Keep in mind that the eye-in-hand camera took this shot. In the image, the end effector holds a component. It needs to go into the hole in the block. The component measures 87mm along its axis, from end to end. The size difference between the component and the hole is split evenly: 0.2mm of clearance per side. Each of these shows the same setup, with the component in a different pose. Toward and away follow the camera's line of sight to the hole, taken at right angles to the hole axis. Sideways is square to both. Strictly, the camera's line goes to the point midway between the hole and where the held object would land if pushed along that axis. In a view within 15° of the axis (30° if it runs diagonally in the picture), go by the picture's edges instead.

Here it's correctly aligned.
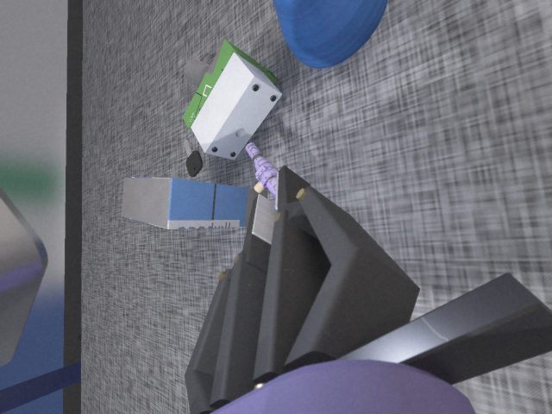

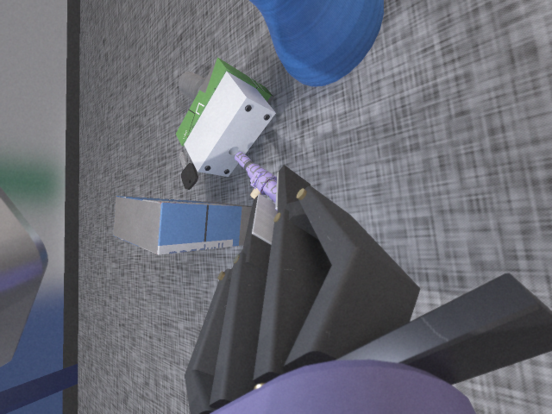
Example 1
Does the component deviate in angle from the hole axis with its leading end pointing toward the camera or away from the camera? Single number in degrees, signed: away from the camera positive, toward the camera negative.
0.2
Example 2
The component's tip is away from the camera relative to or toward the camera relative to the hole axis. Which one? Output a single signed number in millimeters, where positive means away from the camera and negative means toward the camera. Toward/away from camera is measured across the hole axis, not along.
-0.9
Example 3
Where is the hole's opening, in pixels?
[234, 150]
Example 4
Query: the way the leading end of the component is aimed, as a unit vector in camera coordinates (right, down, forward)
[-0.64, -0.65, 0.42]

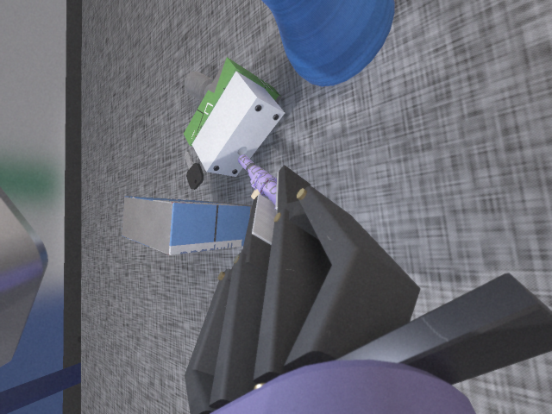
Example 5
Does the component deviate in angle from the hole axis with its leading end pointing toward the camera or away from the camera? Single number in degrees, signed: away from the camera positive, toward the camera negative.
5.8
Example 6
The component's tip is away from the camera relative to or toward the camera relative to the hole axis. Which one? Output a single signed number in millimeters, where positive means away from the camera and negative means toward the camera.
2.8
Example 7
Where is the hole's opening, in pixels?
[242, 150]
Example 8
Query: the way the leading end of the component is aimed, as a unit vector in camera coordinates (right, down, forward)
[-0.59, -0.63, 0.51]

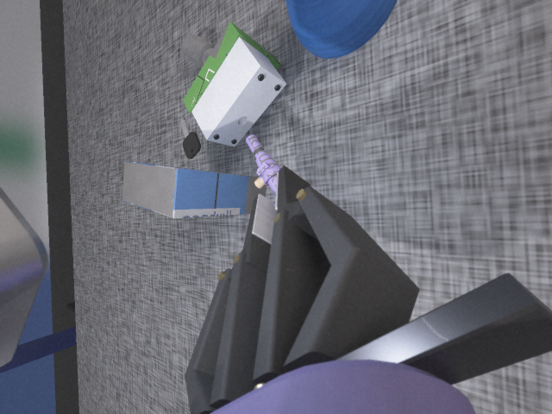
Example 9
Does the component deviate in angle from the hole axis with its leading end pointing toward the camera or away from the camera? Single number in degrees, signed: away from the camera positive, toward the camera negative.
-3.1
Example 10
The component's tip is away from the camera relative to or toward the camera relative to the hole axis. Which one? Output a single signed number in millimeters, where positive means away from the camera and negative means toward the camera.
-7.3
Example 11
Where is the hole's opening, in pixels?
[242, 120]
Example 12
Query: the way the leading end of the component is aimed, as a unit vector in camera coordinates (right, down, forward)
[-0.49, -0.83, 0.28]

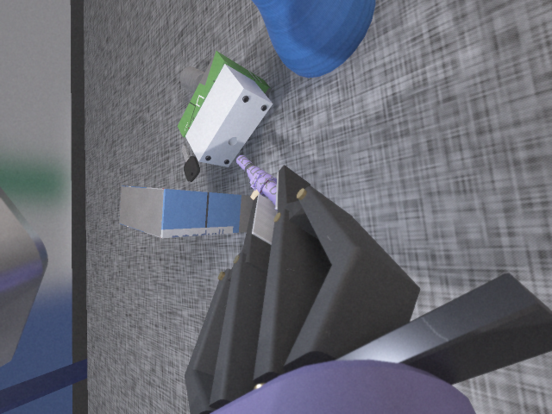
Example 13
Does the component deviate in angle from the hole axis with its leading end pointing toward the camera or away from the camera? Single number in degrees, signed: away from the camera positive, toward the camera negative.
4.7
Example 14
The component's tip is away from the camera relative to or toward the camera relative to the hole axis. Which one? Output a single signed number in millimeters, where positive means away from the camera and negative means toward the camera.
0.3
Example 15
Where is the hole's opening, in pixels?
[233, 141]
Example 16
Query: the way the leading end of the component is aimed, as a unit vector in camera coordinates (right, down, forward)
[-0.61, -0.62, 0.49]

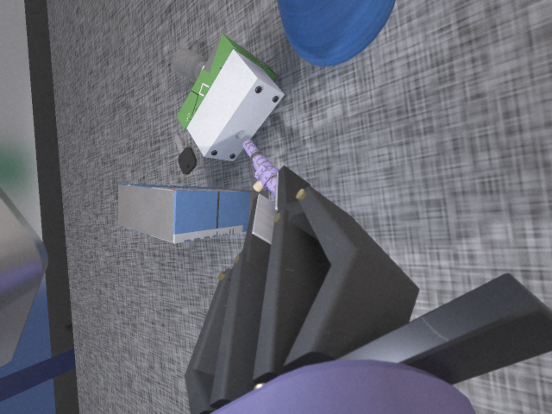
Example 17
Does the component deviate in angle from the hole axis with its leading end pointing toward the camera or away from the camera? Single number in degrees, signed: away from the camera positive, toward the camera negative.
-0.5
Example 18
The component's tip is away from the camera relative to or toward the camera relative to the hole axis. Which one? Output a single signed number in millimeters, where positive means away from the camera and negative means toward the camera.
-0.1
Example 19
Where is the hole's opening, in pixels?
[240, 134]
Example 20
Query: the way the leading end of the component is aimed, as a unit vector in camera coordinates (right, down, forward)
[-0.53, -0.78, 0.33]

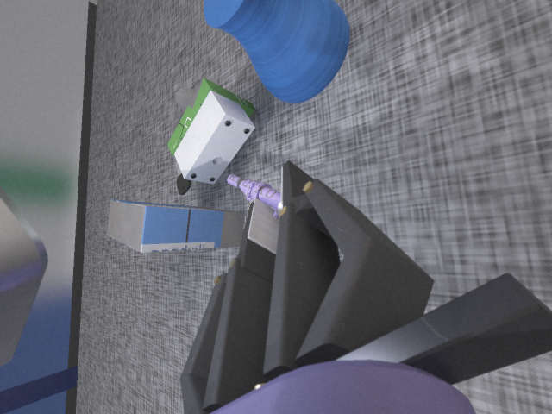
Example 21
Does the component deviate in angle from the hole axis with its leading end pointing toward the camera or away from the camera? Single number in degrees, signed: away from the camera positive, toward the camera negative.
15.4
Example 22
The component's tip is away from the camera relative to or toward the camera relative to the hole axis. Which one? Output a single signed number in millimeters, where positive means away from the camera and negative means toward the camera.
-2.4
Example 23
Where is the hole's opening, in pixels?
[217, 160]
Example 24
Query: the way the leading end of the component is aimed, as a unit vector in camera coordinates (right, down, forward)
[-0.74, -0.36, 0.57]

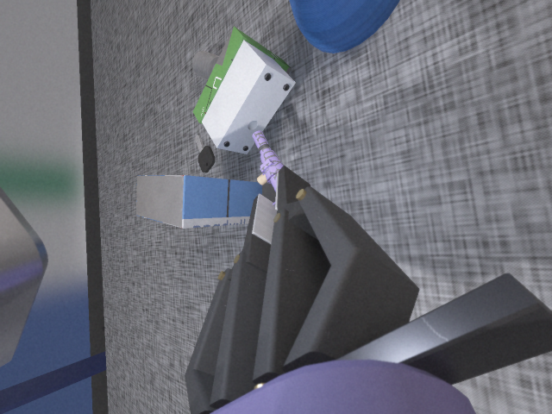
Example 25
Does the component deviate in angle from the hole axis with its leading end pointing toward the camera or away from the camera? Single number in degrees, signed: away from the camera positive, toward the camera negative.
-7.3
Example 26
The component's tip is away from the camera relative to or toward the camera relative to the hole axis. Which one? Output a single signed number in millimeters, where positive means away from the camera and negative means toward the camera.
-2.7
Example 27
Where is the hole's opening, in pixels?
[252, 125]
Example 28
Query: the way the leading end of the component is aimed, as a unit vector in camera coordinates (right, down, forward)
[-0.40, -0.87, 0.29]
